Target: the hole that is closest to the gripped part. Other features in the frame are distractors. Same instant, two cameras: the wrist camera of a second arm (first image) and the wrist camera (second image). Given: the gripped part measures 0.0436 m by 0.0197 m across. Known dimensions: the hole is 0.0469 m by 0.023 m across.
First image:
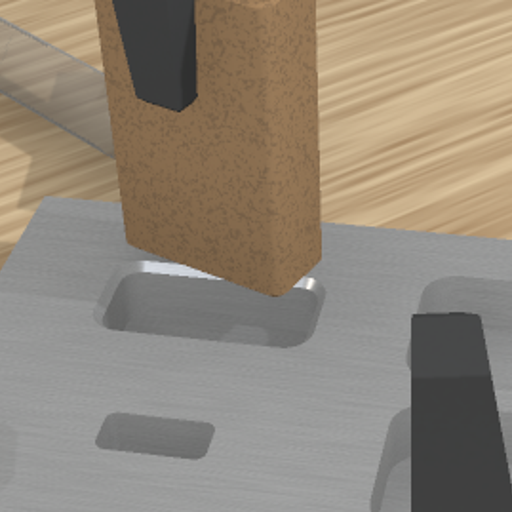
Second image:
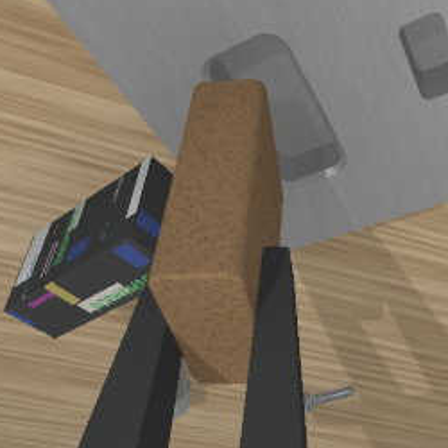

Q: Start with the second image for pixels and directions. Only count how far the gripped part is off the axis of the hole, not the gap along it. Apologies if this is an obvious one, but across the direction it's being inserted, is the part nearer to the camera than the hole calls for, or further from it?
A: further
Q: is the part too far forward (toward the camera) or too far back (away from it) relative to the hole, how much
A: too far back, 6 mm
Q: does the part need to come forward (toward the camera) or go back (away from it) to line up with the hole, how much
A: forward, 6 mm
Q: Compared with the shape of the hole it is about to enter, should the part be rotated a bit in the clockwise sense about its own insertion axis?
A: No
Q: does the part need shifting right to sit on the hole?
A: yes
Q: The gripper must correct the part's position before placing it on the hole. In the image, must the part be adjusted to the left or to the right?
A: To the right
